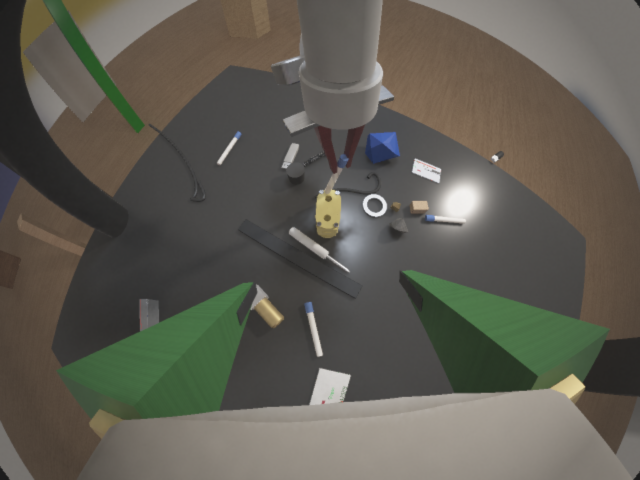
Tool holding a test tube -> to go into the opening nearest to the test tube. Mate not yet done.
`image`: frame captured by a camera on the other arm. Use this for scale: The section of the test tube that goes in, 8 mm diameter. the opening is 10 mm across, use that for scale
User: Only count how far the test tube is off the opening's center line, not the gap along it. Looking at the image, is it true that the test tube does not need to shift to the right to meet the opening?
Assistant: No

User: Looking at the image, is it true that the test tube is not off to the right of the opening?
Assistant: Yes

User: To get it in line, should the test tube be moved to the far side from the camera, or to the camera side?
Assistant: To the camera side, 9 mm.

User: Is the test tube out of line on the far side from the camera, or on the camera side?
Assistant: On the far side from the camera, 9 mm.

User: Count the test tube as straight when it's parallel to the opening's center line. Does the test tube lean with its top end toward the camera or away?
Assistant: away

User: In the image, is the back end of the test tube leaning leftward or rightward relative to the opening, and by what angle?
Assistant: Rightward, 13.6°

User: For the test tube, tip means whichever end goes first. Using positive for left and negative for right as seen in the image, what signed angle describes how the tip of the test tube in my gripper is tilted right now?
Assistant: 13.6°
